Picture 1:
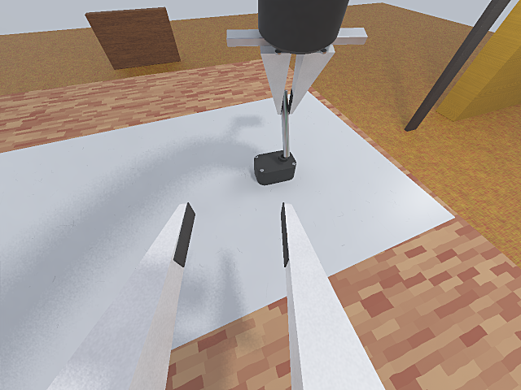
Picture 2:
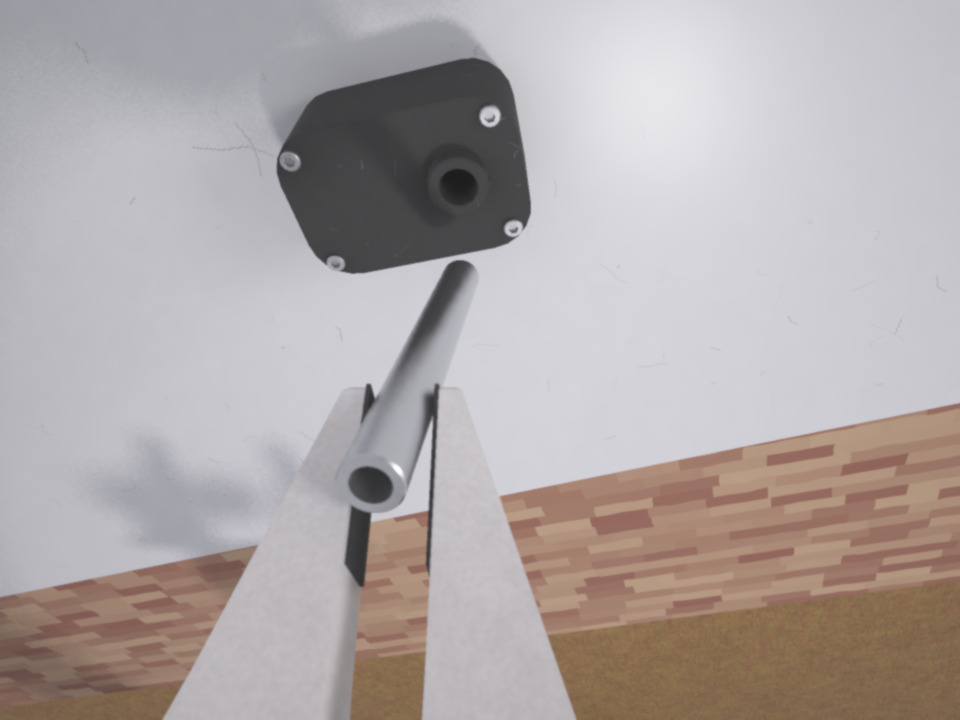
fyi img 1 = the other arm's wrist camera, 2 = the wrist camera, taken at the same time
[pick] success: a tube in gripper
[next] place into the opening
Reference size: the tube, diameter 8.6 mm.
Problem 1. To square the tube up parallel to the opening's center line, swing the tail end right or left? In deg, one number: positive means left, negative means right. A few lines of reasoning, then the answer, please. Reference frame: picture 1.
Tip at [286, 155]
50 mm back along its center line: [284, 117]
If it were straight, that would be at [291, 122]
The difference has a component of 7.1 px left
At about 0.86 px/mm, that's 7.1 / 0.86 = 8.3 mm
Its tail end leans asin(8.3 / 50) = 10° that way, so its tip points right
=> -10
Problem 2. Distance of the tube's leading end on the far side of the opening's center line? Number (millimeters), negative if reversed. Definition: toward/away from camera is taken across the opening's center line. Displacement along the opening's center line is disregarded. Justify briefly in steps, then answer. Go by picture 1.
Picture 1: tip at [286, 155], opening at [283, 156]
Picture 2: tip at [460, 277], opening at [458, 188]
Let g be the gap along the axis, d the offset away from picture 1's camera, and s the offset to the right in picture 1
s ≈ 4.0 mm
In picture 1 it looks 0.8 mm out along the axis: 0.75 g + 0.66 d - 0.01 s = 0.8
In picture 2 it looks 20.0 mm out along the axis: 0.44 g - 0.89 d + 0.13 s = 20.0
Solving: g = 14.2 mm, d = -14.9 mm
=> -14.9
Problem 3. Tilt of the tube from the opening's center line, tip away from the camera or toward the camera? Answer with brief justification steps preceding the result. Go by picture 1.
If it were straight, the tube would be seen about 49° from end-on
It's seen about 64° from end-on
Its tail end leans 64 - 49 = 15° away from the camera, so its tip points toward the camera
=> Toward
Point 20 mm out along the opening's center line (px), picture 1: [285, 144]
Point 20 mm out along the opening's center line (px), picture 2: [455, 231]
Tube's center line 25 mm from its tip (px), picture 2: [443, 316]
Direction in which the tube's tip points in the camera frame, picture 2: [0.11, -0.43, 0.90]
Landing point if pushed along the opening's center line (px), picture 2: [462, 245]
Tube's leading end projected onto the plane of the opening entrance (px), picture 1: [285, 163]
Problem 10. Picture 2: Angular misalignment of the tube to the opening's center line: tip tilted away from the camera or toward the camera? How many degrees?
Away, 16 degrees
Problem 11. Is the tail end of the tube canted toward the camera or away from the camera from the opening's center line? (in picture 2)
Toward
